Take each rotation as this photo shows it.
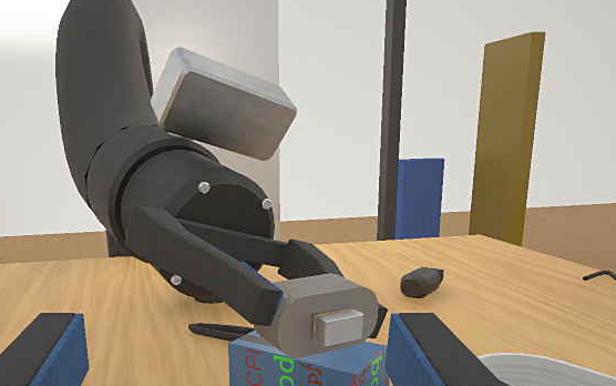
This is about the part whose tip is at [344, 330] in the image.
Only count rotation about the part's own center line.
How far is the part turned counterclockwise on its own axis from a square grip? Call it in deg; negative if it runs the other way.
17
